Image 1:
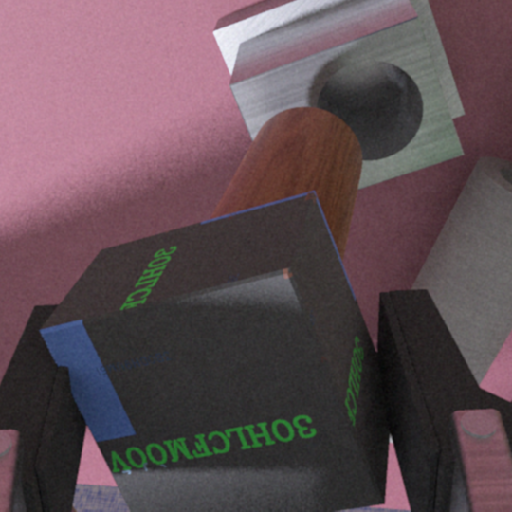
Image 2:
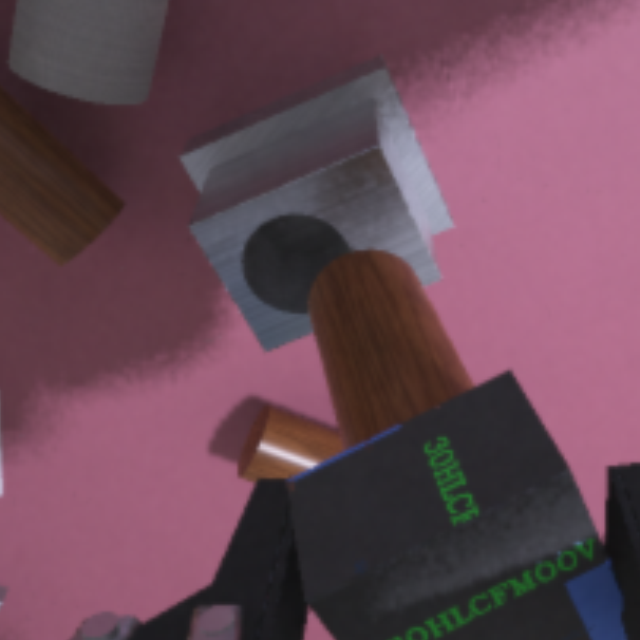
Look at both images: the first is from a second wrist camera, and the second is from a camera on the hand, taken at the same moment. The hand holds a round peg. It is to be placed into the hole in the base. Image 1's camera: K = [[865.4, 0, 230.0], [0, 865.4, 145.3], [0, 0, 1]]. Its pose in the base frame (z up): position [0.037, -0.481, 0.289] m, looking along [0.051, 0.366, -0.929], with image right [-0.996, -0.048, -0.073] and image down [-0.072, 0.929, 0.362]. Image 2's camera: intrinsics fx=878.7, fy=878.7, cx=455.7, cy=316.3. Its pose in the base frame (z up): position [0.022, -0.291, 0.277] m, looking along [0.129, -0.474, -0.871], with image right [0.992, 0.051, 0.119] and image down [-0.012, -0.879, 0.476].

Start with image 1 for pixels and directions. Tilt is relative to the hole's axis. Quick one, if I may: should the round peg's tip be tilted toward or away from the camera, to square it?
Toward

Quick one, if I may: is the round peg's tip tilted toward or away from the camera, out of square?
Away

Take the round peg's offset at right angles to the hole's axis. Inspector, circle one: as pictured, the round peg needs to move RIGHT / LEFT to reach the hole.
Right

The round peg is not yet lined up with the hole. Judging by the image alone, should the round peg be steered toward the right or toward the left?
Toward the right

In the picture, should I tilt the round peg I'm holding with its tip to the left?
Yes
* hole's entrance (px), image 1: (369, 111)
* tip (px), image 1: (306, 159)
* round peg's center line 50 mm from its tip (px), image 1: (274, 245)
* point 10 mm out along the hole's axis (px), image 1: (372, 123)
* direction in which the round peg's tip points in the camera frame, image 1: [0.22, -0.35, 0.91]
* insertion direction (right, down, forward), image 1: [0.07, -0.36, 0.93]
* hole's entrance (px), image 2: (297, 265)
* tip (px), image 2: (366, 302)
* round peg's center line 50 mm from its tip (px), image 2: (408, 411)
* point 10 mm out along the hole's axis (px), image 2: (296, 280)
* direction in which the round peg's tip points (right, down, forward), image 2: [-0.26, -0.47, 0.84]
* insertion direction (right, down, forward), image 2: [-0.12, -0.48, 0.87]
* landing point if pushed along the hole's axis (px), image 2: (362, 251)
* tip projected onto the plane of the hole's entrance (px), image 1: (305, 120)

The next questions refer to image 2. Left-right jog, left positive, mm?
18.3 mm

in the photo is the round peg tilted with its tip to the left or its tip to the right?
left

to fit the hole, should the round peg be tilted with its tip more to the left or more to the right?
right
